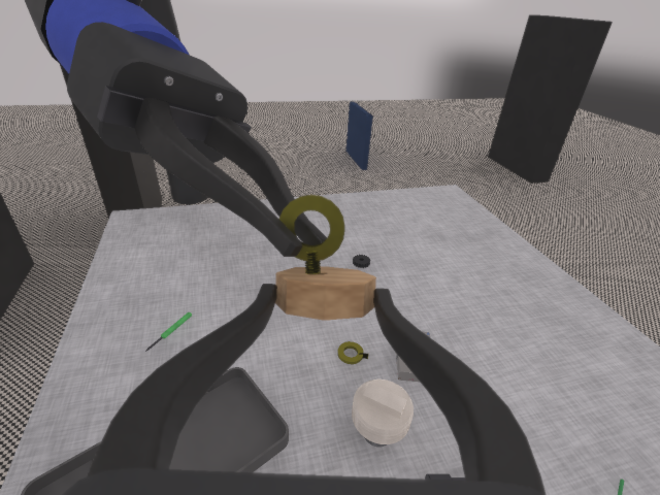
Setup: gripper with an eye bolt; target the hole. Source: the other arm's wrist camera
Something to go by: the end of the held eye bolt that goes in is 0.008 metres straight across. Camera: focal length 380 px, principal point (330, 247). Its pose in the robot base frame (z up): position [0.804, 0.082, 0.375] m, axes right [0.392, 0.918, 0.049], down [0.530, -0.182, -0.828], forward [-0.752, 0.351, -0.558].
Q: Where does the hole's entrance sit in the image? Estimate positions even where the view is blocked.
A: (317, 272)
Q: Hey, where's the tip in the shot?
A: (313, 272)
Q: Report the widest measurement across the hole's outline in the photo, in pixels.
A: 17
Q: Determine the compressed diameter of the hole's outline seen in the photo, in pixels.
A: 3
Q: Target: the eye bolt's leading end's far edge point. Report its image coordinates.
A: (313, 270)
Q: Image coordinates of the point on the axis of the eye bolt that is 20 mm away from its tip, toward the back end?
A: (311, 233)
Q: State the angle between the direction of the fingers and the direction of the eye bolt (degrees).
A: 56
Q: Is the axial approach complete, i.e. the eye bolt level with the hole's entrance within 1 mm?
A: yes
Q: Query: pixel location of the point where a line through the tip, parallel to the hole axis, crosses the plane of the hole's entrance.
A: (313, 273)
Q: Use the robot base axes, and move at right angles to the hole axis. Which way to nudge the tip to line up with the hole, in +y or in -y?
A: +y
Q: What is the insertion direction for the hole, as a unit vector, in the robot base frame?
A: [0.43, -0.18, -0.88]
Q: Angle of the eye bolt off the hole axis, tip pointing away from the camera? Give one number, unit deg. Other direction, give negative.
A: 5
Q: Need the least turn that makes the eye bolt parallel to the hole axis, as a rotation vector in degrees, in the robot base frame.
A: [-5, -3, -2]
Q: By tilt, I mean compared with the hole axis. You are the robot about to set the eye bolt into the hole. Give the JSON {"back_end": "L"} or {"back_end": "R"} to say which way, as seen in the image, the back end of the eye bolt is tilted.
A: {"back_end": "L"}
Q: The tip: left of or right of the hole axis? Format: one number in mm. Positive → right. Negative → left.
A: -2.4
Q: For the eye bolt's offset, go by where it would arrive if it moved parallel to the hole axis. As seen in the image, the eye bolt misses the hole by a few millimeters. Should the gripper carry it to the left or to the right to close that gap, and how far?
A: To the right, 2.4 mm
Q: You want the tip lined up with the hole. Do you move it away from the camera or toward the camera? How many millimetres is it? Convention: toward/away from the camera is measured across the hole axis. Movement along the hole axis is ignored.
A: Can't tell exactly from this view: somewhere between 0.0 mm and 12.0 mm away. A closer look or another angle would help.
